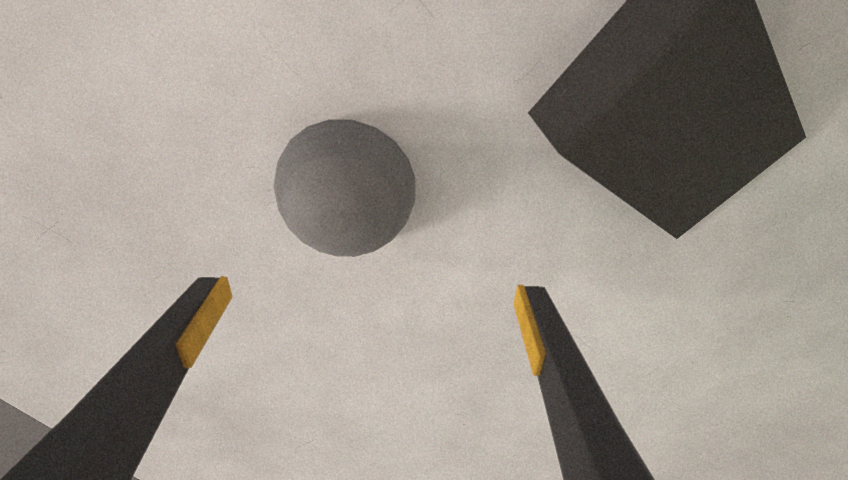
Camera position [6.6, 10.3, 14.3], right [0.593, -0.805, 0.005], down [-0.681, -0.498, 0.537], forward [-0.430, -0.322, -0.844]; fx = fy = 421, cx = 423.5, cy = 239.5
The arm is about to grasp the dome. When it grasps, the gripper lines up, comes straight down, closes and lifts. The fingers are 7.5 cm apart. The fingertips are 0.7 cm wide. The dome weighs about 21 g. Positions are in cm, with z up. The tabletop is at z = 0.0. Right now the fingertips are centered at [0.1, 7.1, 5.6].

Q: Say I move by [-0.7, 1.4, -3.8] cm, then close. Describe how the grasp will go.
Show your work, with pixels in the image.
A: Open fingertips: [227, 209] and [450, 216]
Their height above the table: 1.8 cm
Way in: clear.
The fingers overlap it by 0.8 cm from their tips.
They meet a corner or a slope.
That's too steep for friction to hold.
Answer: It slips out of the fingers as they lift.
